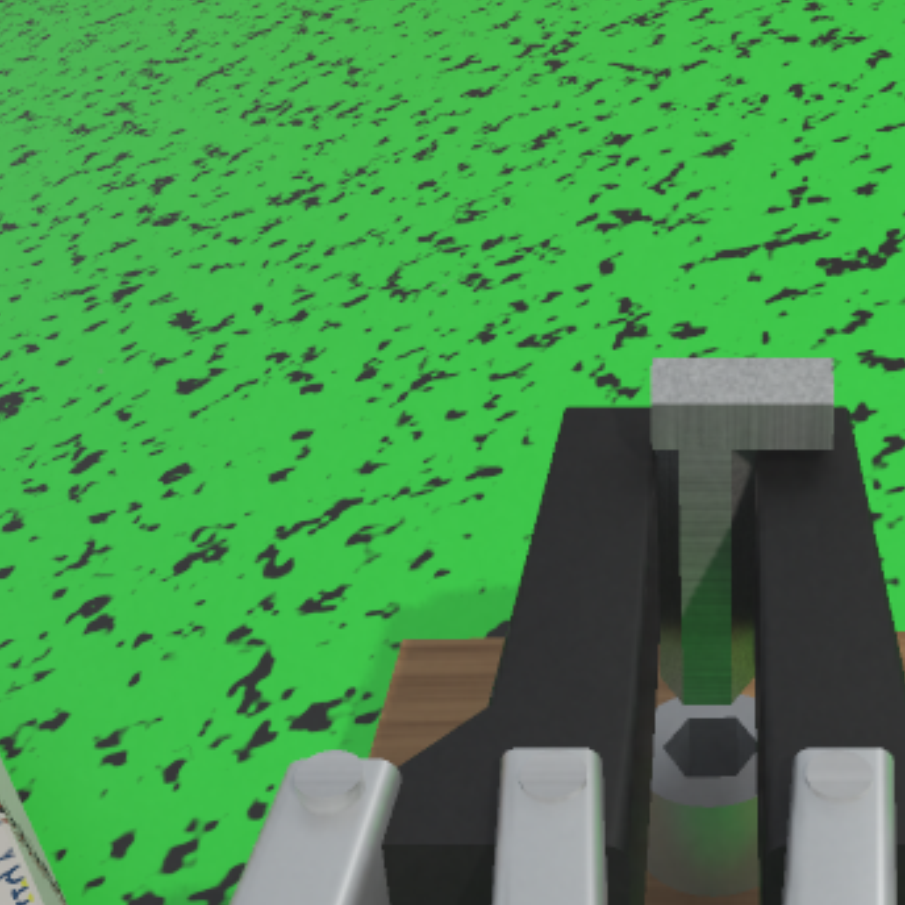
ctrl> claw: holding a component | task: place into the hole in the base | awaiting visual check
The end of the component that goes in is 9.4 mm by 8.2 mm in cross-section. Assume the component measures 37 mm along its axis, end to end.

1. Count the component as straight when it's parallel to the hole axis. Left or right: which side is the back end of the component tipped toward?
Right
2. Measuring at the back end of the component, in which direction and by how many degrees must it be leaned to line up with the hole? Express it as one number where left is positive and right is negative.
+2°
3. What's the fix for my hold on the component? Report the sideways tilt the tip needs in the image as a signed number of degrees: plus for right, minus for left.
2°
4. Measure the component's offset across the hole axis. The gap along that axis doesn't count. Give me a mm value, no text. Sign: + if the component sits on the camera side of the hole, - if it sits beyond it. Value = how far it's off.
-1.1
